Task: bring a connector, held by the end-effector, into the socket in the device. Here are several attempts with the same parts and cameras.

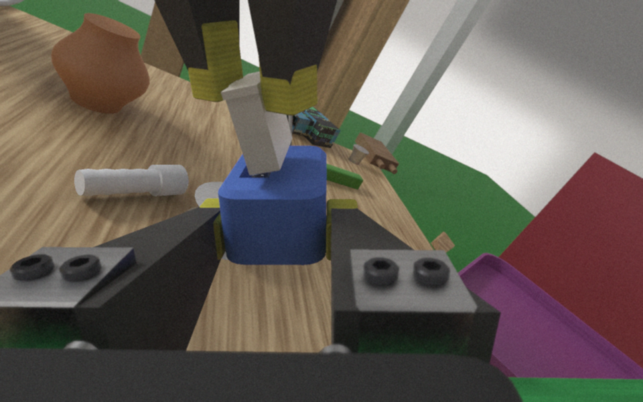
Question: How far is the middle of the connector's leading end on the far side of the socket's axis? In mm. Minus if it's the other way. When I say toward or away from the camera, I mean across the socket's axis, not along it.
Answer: -8.4

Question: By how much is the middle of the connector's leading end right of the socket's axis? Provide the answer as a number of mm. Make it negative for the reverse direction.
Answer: +3.9

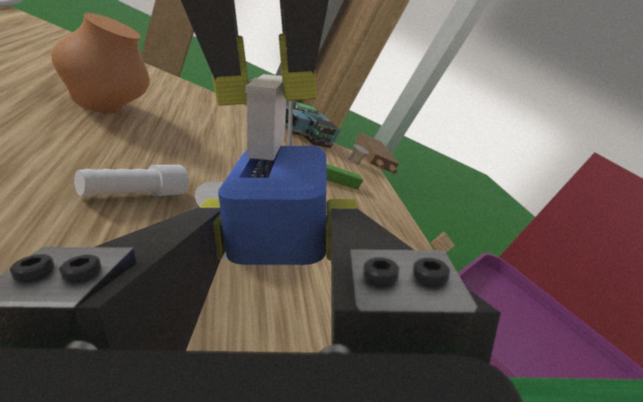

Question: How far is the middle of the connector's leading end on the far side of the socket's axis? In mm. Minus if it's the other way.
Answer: +12.3

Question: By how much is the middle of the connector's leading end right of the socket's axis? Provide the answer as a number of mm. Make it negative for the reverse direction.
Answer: +2.5
